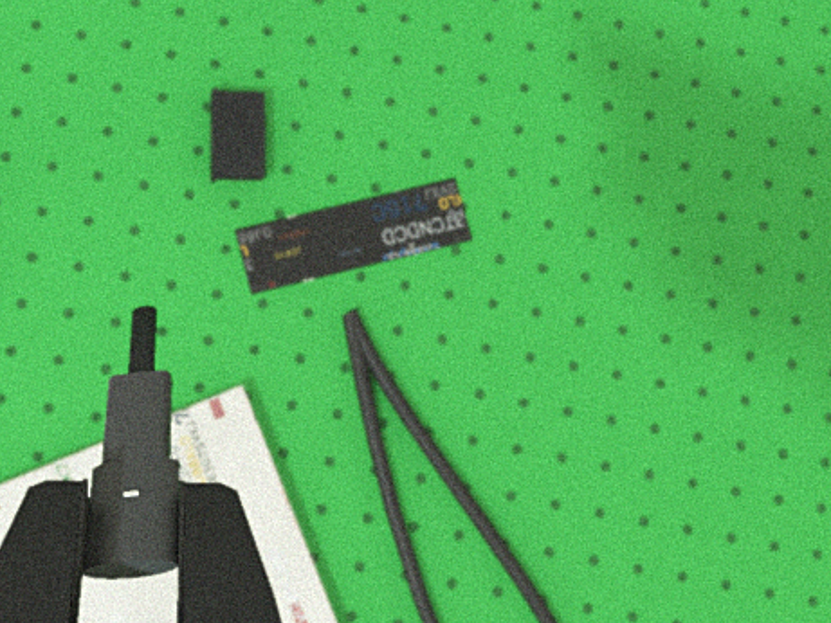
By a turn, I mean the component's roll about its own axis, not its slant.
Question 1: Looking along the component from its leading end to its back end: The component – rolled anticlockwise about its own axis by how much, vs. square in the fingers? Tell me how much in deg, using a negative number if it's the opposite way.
-10
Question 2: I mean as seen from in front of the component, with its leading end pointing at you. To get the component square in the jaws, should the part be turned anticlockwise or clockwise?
Anticlockwise
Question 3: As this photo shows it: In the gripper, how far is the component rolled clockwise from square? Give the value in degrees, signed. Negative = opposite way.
-10
